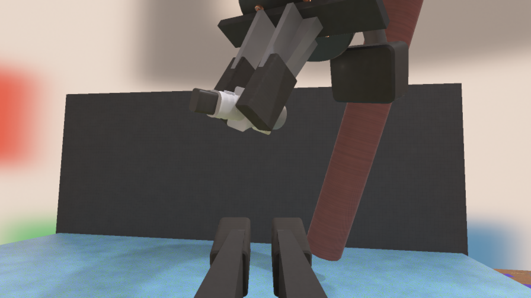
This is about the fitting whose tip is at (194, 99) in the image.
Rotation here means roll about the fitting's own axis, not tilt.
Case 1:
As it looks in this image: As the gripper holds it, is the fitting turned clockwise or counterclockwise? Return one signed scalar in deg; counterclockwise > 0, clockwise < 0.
-10
